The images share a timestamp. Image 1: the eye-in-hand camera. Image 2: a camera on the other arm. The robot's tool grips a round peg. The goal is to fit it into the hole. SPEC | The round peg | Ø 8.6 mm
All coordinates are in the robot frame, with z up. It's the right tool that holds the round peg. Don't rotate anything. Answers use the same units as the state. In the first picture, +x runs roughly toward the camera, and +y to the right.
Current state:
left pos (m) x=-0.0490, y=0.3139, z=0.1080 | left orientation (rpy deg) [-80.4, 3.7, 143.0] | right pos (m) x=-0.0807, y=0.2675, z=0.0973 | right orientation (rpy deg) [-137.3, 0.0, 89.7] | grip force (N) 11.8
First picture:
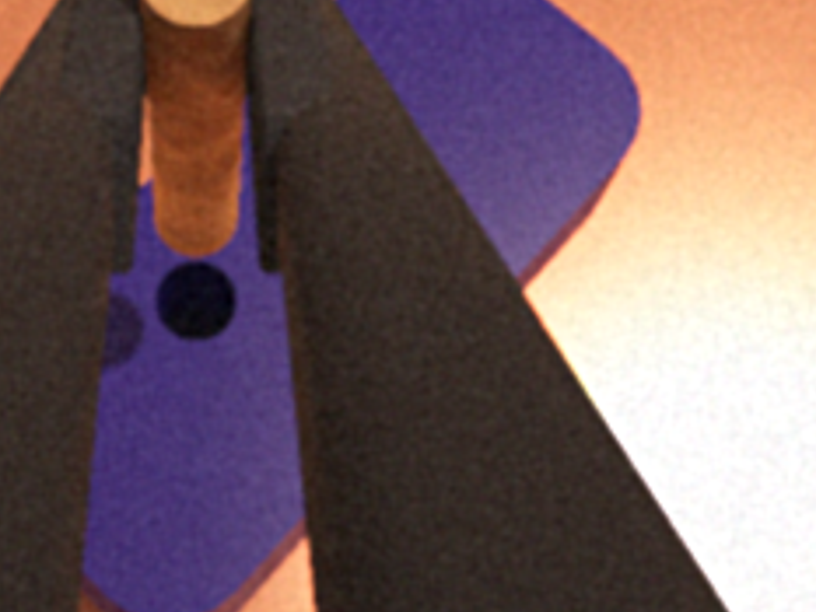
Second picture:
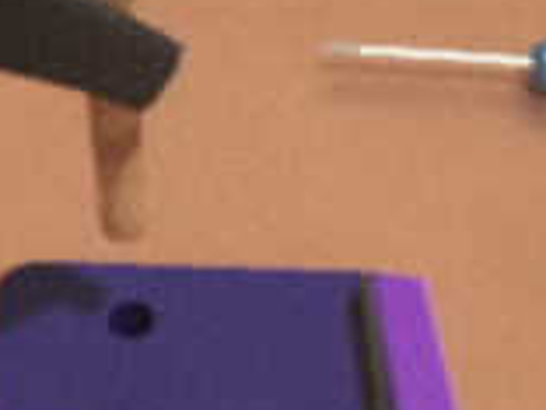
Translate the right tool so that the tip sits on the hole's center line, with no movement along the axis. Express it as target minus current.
x=0.0002, y=0.0000, z=0.0000
